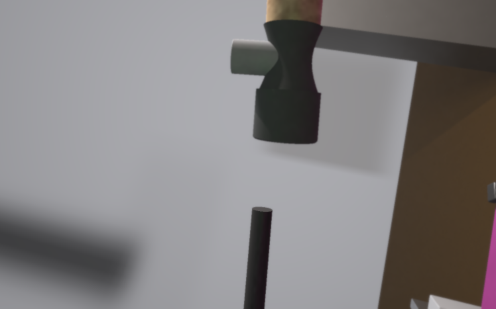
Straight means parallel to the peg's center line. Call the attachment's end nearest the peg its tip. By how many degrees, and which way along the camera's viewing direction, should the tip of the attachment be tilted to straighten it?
5° toward the camera

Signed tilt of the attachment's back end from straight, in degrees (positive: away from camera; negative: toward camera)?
-5°

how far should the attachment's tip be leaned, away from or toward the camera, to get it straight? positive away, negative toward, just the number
-5°

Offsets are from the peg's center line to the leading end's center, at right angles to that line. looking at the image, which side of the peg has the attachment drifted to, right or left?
right

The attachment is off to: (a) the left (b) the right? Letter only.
b

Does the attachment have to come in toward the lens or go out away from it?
out
